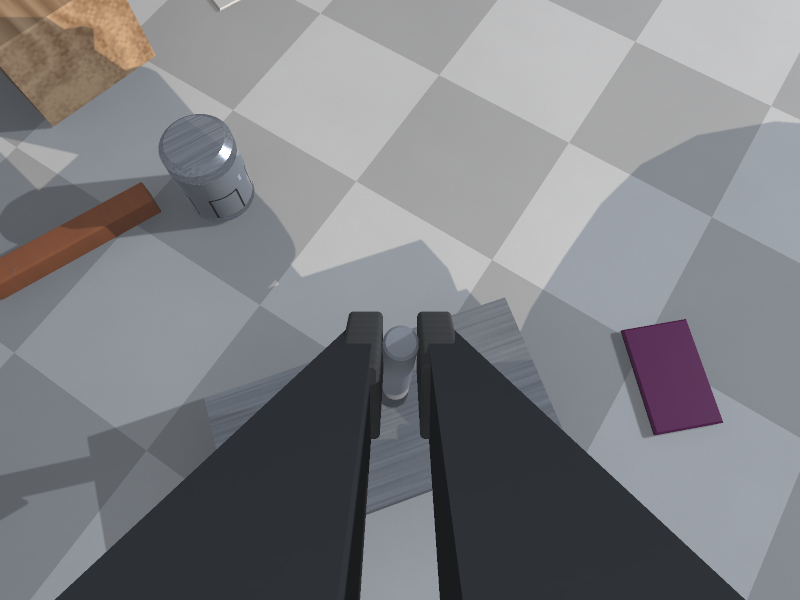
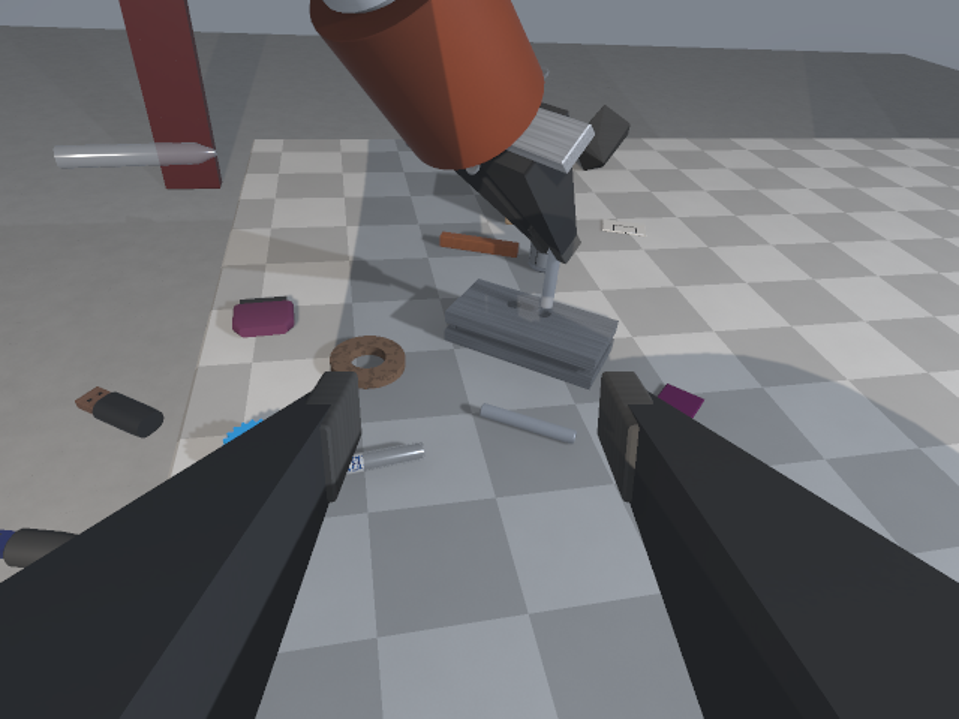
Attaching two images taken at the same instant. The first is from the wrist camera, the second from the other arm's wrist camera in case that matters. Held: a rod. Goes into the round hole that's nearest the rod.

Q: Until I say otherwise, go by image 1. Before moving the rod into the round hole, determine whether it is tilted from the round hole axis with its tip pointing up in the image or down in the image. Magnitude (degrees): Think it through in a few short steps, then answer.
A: Tip at (395, 386)
30 mm back along its center line: (398, 361)
If it were straight, that would be at (394, 356)
The difference has a component of 4.9 px down in the image
At about 4.65 px/mm, that's 4.9 / 4.65 = 1.1 mm
Its tail end leans asin(1.1 / 30) = 2° that way, so its tip points up in the image
Answer: up, 2°
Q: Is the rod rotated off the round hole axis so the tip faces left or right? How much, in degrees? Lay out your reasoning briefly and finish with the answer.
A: Tip at (395, 386)
30 mm back along its center line: (398, 361)
If it were straight, that would be at (394, 356)
The difference has a component of 4.1 px right
At about 4.79 px/mm, that's 4.1 / 4.79 = 0.9 mm
Its tail end leans asin(0.9 / 30) = 2° that way, so its tip points left
Answer: left, 2°
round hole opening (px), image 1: (391, 392)
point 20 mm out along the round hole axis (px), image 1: (390, 374)
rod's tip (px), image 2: (546, 305)
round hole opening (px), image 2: (543, 313)
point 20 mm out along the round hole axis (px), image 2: (548, 281)
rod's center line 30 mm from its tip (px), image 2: (553, 257)
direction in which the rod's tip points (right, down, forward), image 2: [-0.06, 0.77, 0.64]
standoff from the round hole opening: 5.1 mm
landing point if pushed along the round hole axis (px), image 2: (545, 313)
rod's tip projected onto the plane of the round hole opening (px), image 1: (395, 391)
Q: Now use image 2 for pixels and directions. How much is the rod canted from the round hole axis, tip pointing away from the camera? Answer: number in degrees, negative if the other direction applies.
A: 3
